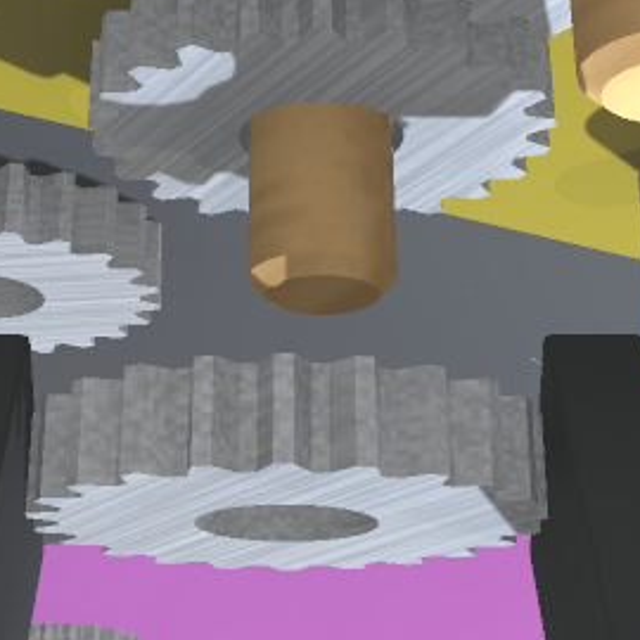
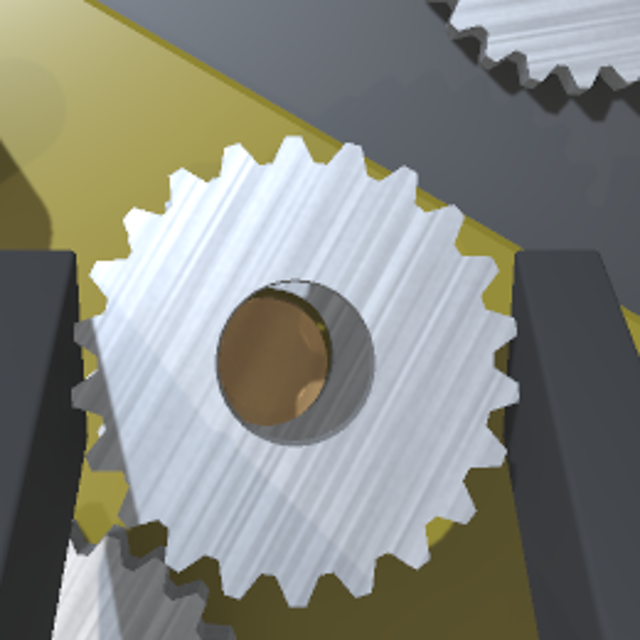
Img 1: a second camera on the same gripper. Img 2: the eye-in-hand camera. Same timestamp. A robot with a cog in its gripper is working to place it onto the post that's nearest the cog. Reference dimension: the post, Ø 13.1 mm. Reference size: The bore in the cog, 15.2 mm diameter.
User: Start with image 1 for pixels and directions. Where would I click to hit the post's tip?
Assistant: [322, 295]

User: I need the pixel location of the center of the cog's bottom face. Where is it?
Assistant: [287, 424]

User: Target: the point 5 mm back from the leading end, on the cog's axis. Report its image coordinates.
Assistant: [286, 485]

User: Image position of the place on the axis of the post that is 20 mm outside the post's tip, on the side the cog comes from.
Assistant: [324, 531]

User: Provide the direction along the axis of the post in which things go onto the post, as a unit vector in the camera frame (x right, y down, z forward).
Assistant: [0.00, -0.85, 0.52]

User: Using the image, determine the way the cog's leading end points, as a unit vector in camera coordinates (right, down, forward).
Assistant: [0.01, -0.87, 0.49]

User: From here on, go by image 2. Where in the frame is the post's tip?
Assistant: [266, 362]

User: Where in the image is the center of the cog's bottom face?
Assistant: [294, 360]

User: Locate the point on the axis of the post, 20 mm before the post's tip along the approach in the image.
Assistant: [262, 374]

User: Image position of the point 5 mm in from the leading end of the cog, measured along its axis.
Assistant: [295, 361]

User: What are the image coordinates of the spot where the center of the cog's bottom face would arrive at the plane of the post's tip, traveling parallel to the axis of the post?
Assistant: [294, 354]

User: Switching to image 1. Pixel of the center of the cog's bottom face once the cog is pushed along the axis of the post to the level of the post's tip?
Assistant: [287, 298]

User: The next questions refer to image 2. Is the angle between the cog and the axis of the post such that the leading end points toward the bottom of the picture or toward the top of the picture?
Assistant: Down

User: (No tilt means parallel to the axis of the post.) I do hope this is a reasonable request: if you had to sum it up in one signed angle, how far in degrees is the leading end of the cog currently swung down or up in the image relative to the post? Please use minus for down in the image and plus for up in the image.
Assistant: -2°

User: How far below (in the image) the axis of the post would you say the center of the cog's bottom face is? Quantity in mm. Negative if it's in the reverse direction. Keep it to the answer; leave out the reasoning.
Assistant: -0.8

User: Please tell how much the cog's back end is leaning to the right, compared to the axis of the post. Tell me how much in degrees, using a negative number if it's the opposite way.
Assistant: 0
